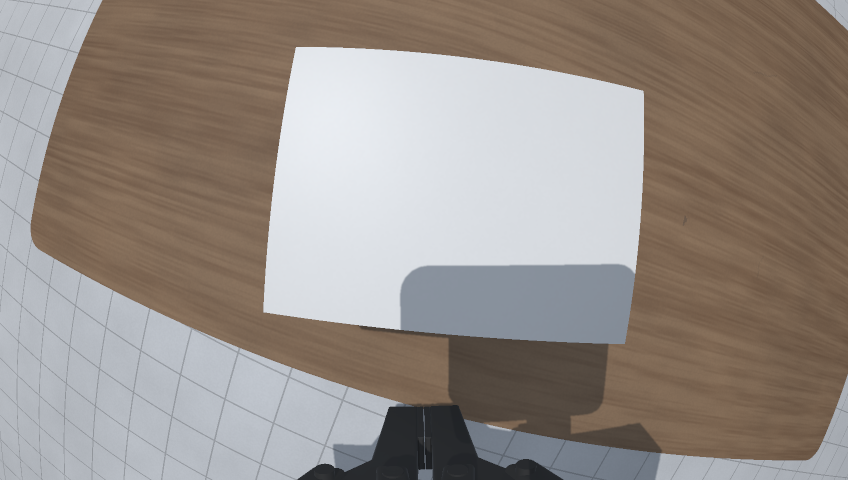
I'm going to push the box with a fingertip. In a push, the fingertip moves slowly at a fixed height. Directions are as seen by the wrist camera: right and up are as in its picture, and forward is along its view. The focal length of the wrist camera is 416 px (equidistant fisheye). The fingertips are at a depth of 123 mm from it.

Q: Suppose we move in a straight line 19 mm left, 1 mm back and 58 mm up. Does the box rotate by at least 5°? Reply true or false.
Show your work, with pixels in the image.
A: The push goes from (424, 421) to (357, 236).
In the image, it goes mostly up.
The center of mass is at (453, 202). Projected to the push's height, it's at (448, 207).
The push's line passes left of the center of mass.
Pushing up, left of the center of mass, turns it clockwise.
Answer: true
